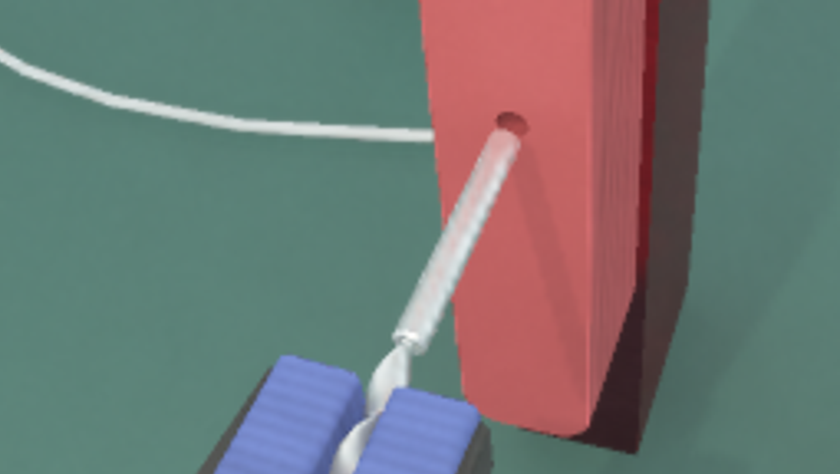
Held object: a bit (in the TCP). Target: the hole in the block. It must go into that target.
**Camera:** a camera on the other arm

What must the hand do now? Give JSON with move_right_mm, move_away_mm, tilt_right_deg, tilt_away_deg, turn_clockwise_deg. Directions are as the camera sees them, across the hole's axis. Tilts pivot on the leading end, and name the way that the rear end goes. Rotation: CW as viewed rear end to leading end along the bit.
{"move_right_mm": 0.0, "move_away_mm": -0.1, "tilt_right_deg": 0, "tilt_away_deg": 0, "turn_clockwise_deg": 0}
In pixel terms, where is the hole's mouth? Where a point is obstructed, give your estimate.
(512, 124)
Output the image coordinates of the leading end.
(505, 139)
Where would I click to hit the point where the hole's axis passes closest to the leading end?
(505, 138)
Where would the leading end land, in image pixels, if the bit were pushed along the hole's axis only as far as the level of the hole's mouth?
(512, 125)
